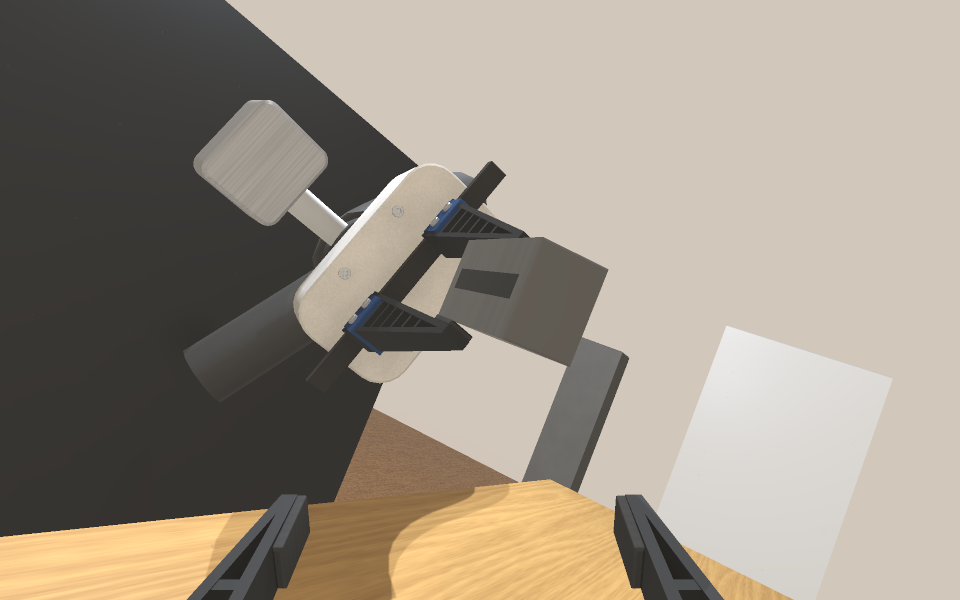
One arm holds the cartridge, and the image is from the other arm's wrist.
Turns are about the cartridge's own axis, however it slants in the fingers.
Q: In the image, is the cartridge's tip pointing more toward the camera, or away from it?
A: toward
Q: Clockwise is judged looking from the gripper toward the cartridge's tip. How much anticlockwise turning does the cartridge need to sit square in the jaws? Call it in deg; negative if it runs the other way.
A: +17
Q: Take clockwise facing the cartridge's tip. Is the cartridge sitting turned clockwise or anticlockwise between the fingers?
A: anticlockwise
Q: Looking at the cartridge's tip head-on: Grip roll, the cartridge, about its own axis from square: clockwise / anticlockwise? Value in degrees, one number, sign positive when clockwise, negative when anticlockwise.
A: -17
